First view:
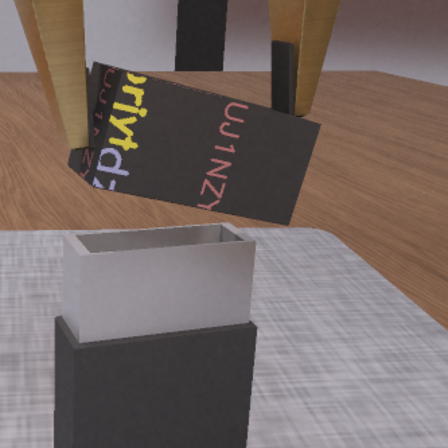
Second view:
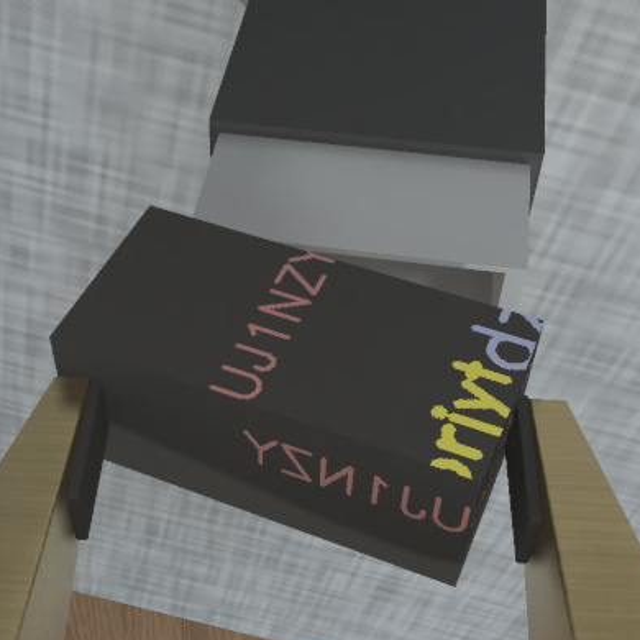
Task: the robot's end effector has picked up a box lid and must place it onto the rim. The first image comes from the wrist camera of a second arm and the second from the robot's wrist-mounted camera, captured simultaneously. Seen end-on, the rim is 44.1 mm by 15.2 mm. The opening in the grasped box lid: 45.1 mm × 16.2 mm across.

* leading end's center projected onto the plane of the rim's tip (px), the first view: [175, 247]
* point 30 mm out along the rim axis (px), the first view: [165, 114]
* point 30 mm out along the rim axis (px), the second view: [321, 469]
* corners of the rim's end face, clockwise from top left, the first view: [63, 234], [228, 222], [256, 240], [80, 255]
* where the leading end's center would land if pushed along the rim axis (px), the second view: [346, 251]
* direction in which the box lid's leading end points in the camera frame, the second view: [0.40, -0.71, 0.58]
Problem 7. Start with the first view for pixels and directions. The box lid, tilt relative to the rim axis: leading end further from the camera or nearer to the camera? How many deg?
nearer, 6°
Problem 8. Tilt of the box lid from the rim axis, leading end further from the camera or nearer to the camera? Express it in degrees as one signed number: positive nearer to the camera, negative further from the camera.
6
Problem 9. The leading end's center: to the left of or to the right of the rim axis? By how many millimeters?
right, 3.8 mm
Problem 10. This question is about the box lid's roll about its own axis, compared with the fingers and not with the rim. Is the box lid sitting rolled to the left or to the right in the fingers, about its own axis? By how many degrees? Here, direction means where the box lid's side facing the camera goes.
0°
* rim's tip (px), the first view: [159, 237]
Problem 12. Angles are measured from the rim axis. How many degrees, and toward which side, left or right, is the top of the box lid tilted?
13 degrees, right
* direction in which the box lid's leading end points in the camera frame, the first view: [-0.26, 0.94, 0.22]
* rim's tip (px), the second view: [351, 293]
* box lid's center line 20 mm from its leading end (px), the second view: [269, 436]
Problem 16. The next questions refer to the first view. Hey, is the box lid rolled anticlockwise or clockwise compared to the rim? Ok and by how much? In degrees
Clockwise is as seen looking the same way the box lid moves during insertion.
0°
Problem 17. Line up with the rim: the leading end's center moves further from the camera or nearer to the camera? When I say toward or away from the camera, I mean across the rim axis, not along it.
further
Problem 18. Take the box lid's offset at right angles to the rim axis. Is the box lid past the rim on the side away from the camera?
No
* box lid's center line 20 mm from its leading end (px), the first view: [202, 111]
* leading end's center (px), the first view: [178, 196]
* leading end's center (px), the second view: [334, 318]
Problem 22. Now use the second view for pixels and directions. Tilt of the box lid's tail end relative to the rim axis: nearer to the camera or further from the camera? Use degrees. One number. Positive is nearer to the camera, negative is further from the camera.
-1
